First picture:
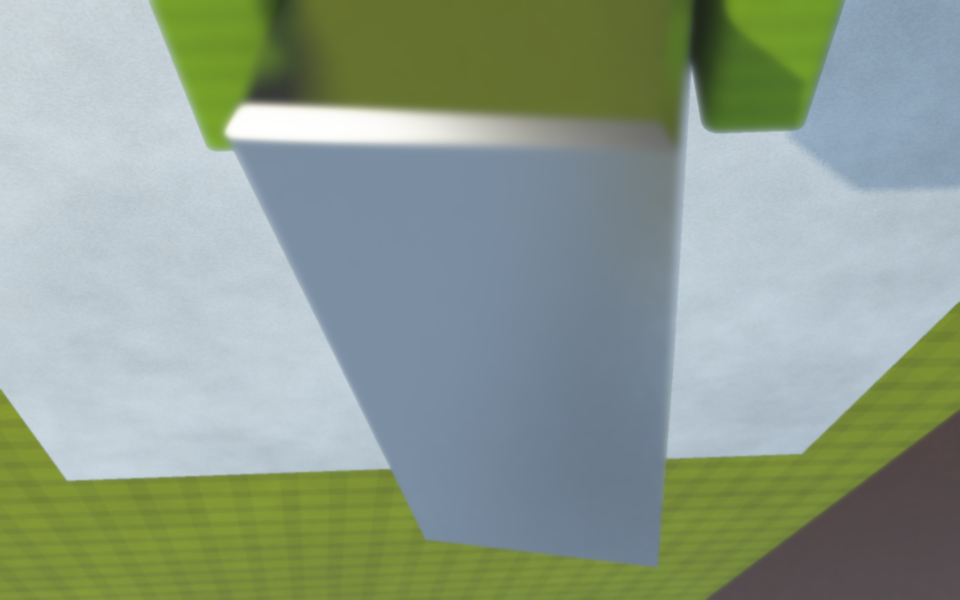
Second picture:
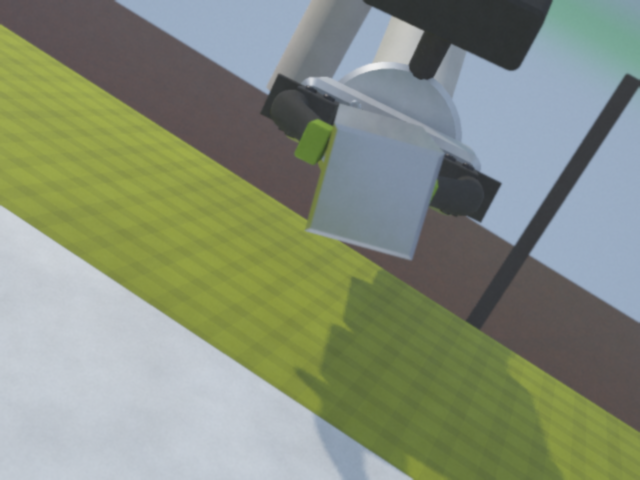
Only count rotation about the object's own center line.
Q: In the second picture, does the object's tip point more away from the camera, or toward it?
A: Toward

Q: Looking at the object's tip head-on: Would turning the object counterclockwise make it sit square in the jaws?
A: No

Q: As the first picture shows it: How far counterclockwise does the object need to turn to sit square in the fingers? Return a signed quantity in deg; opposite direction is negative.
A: +10.2
